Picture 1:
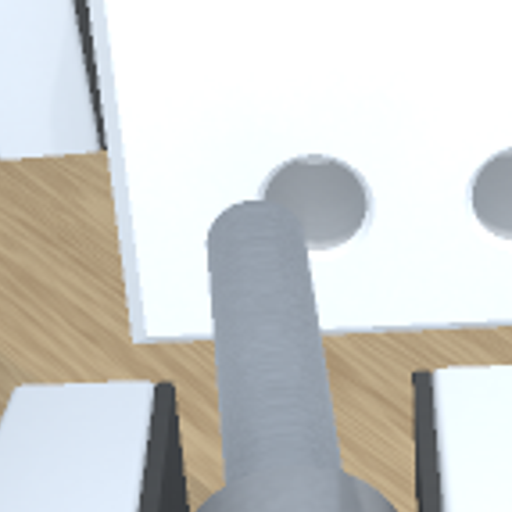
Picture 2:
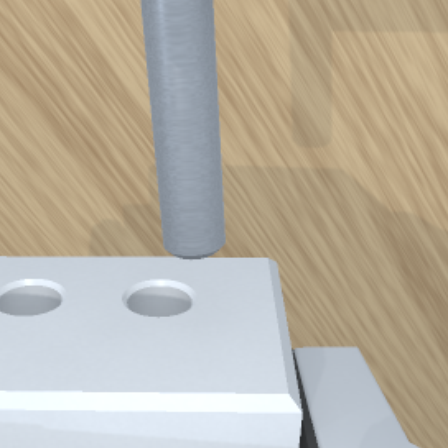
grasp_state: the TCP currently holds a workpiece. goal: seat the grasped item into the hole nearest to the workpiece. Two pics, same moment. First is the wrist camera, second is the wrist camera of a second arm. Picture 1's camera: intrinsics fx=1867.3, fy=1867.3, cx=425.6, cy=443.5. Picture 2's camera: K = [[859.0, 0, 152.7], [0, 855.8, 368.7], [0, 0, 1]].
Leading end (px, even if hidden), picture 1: (255, 237)
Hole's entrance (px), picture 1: (314, 209)
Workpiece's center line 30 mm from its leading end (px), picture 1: (281, 457)
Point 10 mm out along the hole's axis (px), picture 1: (315, 266)
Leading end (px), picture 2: (194, 249)
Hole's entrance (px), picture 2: (159, 297)
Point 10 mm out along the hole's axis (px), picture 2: (158, 231)
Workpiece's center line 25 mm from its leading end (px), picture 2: (180, 49)
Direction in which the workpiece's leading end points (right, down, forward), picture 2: [0.09, 0.84, 0.54]
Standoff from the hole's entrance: 8 mm
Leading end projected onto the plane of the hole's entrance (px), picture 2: (194, 305)
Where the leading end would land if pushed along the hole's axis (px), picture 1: (257, 190)
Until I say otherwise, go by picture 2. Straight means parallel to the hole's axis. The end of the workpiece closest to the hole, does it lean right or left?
It leans right.
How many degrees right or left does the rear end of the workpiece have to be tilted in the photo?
4° right.
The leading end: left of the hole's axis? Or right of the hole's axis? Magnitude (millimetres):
Right, 5 mm
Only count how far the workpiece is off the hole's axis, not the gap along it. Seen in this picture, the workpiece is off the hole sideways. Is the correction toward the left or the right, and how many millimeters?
Toward the left, 5 mm
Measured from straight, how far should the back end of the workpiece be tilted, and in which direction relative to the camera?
2°, toward the camera
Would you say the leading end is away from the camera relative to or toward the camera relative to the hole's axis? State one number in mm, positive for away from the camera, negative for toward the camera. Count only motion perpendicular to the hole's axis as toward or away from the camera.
-2
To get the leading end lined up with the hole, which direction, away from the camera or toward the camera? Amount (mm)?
Away, 2 mm
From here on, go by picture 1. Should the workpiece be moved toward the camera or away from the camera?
away from the camera
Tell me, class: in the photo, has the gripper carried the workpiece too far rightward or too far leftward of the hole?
It has carried it too far leftward.
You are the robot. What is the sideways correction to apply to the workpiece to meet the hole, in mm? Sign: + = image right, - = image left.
+5 mm
